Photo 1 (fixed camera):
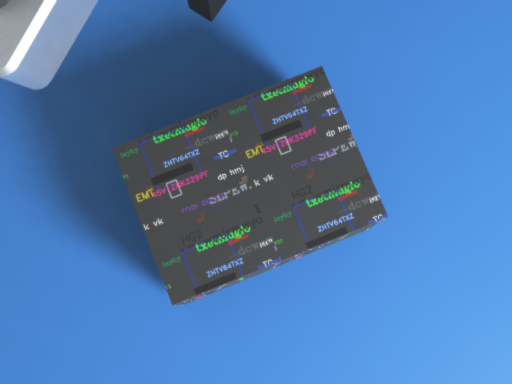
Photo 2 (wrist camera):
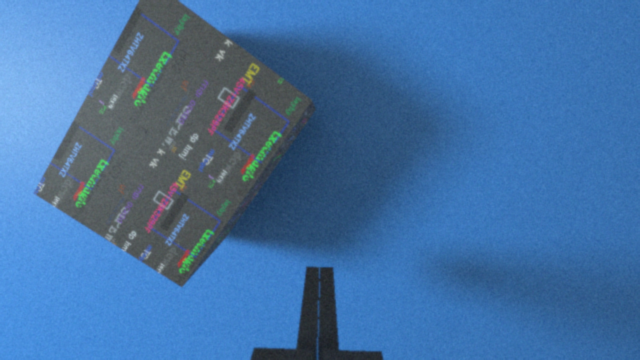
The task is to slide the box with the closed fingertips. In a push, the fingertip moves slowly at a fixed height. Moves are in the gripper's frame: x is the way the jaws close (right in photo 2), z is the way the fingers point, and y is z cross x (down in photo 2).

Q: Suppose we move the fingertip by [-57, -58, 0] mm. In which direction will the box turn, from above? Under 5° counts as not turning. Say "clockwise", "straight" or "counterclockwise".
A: straight
